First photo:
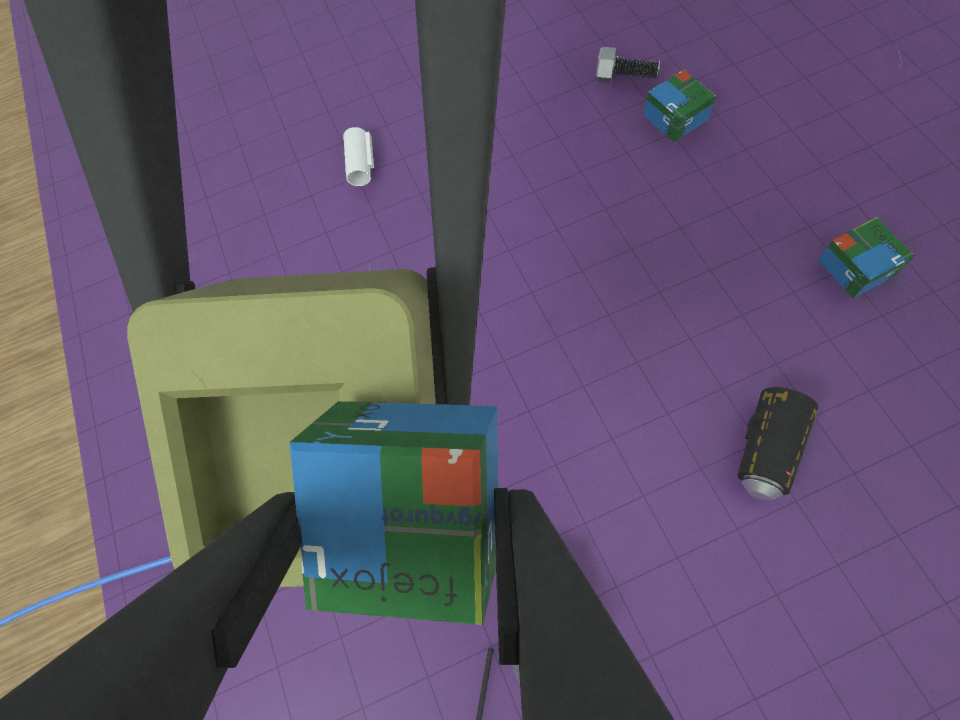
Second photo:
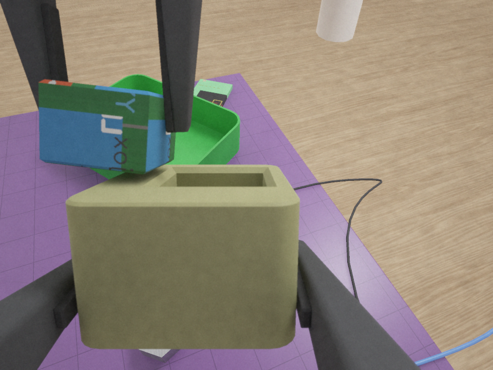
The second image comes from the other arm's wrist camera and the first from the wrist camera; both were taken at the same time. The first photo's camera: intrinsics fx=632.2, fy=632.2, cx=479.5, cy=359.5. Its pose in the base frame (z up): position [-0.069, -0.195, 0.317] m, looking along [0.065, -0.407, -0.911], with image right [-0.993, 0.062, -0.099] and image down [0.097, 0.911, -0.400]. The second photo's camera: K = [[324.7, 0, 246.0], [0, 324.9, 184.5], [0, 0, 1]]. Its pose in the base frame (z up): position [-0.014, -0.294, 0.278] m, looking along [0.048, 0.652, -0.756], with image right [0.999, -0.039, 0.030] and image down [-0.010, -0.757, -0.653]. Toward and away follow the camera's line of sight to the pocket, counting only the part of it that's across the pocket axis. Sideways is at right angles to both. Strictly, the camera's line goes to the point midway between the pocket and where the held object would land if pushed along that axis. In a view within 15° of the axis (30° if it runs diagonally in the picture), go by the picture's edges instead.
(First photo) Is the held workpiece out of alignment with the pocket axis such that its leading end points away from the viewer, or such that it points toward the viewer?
Toward
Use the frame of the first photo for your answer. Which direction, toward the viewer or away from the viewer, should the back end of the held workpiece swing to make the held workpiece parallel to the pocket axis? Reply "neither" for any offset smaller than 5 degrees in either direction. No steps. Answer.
neither
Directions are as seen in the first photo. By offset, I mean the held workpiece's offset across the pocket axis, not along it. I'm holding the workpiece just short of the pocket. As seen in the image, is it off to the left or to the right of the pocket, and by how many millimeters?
To the right, 24.6 mm
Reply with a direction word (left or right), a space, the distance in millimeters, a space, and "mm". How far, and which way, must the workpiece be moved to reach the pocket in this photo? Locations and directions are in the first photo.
left 24.6 mm
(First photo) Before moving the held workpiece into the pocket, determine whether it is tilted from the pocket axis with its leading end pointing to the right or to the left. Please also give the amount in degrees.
5 degrees right
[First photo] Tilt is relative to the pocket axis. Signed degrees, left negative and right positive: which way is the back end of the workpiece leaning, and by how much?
-5°
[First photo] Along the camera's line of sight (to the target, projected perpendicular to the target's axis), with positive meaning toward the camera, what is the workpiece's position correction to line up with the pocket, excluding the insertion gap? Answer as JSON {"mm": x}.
{"mm": -17.6}
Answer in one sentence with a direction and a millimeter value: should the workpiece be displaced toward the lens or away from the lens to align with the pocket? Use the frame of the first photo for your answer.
It should be displaced 17.6 mm away from the lens.
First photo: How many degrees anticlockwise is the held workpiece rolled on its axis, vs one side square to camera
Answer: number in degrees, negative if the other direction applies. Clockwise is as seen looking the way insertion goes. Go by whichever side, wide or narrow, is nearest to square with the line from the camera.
30
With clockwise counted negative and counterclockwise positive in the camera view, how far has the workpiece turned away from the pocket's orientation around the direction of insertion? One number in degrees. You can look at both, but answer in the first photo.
-2°
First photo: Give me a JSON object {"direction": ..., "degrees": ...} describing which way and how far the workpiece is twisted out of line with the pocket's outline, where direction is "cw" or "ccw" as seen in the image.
{"direction": "cw", "degrees": 2}
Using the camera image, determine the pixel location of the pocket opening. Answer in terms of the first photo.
(264, 475)
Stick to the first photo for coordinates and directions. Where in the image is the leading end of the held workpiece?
(420, 476)
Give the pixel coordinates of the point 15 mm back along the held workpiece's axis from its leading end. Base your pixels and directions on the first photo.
(397, 517)
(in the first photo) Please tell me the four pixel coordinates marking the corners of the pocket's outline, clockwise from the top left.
(170, 401), (335, 393), (354, 546), (198, 551)
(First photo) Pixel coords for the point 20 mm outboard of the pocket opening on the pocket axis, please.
(217, 528)
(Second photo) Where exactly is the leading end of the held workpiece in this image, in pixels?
(115, 162)
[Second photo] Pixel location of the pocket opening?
(215, 175)
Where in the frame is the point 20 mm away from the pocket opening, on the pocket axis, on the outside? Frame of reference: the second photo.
(214, 108)
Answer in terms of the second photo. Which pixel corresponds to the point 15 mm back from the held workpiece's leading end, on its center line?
(117, 112)
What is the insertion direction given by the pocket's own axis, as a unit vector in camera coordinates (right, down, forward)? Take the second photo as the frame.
[0.00, 0.98, 0.20]
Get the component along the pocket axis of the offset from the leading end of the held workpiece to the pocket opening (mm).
4.0
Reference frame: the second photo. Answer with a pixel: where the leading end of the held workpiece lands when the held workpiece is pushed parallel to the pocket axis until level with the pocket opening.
(116, 175)
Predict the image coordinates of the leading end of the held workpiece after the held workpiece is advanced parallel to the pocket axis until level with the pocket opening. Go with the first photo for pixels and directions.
(423, 467)
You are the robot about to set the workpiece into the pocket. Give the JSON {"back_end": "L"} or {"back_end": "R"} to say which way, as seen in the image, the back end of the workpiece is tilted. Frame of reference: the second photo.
{"back_end": "R"}
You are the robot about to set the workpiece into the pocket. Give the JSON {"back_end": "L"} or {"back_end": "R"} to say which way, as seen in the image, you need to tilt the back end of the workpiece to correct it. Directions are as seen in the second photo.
{"back_end": "L"}
